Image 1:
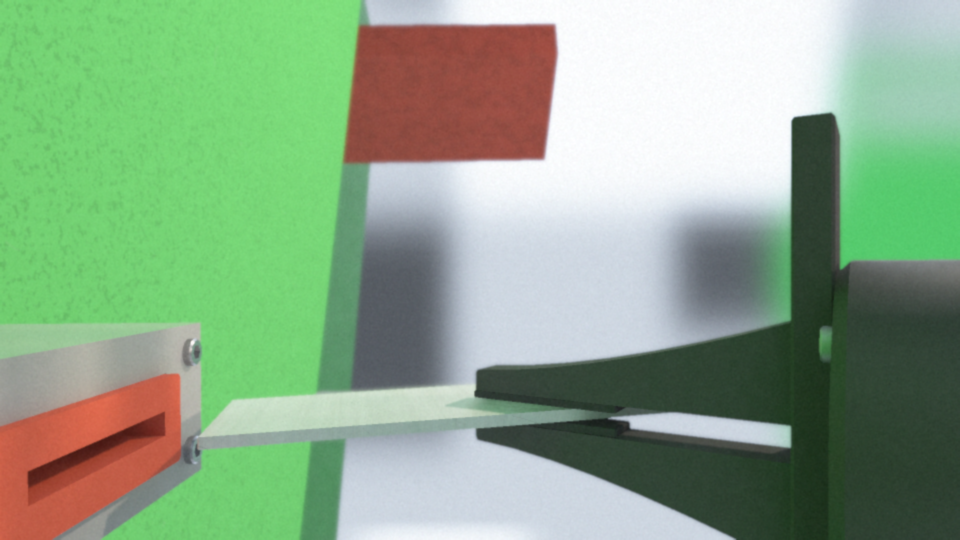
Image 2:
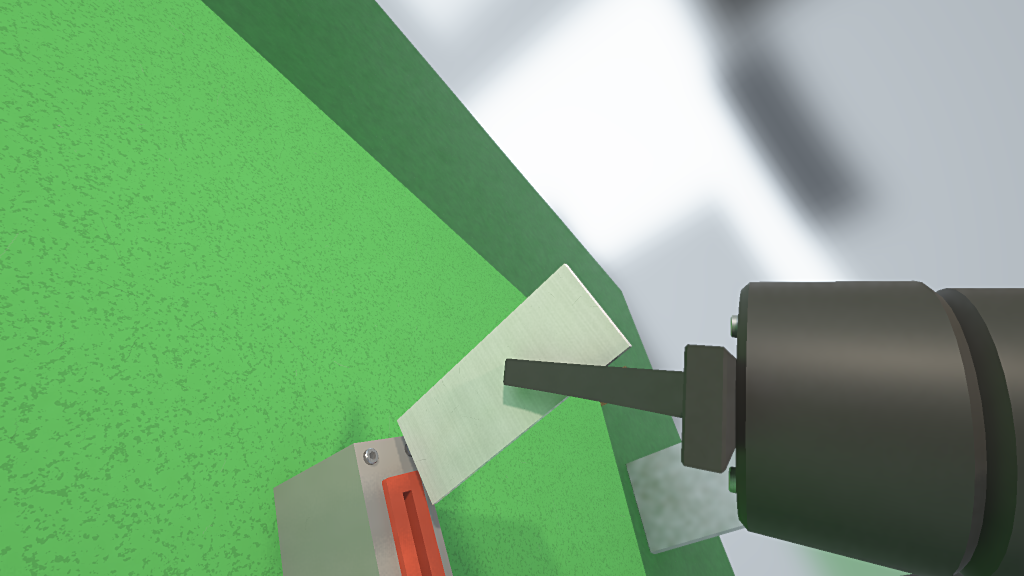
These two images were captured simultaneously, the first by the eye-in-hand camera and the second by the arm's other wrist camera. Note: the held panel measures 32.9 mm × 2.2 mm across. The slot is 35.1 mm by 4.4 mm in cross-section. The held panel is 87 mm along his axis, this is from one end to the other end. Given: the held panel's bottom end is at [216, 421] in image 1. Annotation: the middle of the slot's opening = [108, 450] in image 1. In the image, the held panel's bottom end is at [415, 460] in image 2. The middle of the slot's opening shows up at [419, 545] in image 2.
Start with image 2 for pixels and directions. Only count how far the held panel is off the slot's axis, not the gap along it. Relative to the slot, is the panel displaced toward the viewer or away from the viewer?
Away from the viewer
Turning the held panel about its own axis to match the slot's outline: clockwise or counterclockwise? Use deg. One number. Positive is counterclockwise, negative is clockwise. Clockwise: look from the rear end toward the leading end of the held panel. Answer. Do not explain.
0
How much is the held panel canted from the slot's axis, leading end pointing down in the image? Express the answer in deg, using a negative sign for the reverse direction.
+12
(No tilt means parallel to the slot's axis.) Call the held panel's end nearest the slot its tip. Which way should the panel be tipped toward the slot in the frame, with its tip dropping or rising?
rising
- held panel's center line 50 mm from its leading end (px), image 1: [473, 403]
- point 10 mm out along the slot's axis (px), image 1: [174, 450]
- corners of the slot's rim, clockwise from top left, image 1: [27, 471], [165, 411], [165, 435], [27, 506]
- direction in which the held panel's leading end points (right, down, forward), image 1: [-0.98, 0.03, -0.19]
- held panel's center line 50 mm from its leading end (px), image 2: [510, 377]
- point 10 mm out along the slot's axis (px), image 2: [441, 537]
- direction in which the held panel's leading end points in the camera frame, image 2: [-0.69, 0.66, 0.30]
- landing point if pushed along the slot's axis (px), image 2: [404, 465]
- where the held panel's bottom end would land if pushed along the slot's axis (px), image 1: [187, 422]
